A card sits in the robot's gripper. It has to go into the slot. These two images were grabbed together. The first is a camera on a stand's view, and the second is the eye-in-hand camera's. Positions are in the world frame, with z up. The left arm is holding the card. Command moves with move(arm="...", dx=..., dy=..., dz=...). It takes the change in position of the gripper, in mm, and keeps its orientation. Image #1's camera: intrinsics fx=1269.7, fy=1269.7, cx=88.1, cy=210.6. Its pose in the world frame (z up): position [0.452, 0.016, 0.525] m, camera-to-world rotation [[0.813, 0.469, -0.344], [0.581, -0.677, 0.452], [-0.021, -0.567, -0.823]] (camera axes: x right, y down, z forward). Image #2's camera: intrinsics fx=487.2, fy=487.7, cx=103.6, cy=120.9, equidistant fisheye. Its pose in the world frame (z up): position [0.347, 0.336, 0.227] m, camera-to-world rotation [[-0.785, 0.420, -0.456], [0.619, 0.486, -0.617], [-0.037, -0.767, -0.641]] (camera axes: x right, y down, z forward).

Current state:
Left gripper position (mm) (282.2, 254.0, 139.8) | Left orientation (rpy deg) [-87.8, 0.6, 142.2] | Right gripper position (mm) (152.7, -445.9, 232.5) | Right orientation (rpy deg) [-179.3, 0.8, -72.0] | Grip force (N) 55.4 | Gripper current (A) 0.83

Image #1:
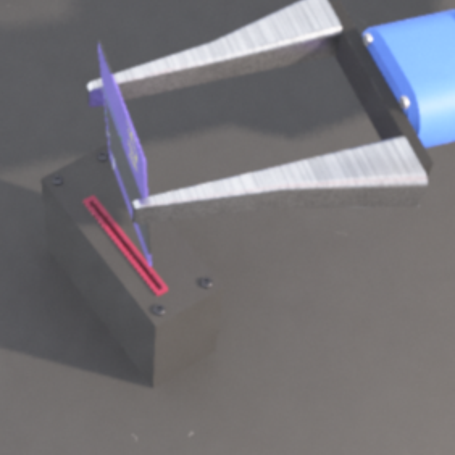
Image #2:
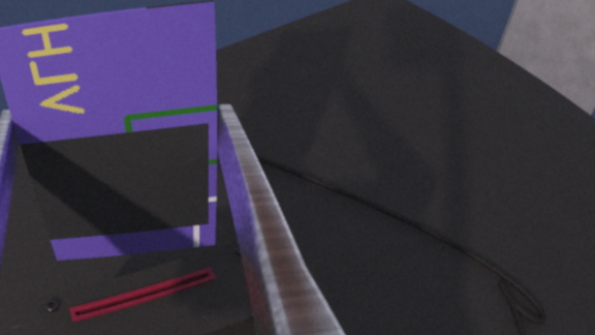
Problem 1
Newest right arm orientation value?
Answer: [-179.3, 0.8, -72.0]
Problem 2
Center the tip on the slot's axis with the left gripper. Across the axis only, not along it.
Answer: move(arm="left", dx=-3.7, dy=1.5, dz=0.0)
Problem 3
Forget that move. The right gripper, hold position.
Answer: move(arm="right", dx=0.0, dy=0.0, dz=0.0)
